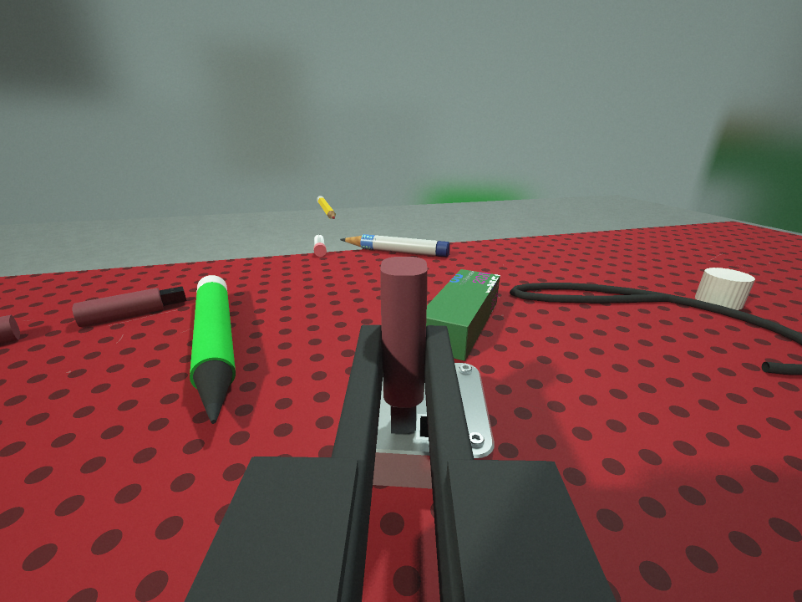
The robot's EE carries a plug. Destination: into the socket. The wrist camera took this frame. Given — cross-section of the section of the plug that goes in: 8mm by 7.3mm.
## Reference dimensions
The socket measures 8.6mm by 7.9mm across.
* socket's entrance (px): (433, 426)
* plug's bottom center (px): (403, 424)
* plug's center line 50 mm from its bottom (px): (403, 267)
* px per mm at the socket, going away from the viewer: 2.4
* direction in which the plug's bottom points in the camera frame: [0.00, 0.91, 0.42]
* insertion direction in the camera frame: [0.00, 0.91, 0.42]
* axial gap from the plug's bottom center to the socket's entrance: 1.0 mm
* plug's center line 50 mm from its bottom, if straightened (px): (404, 267)
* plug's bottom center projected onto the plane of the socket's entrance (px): (403, 426)

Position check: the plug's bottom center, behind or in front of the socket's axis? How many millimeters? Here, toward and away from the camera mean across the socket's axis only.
in front, 0.6 mm
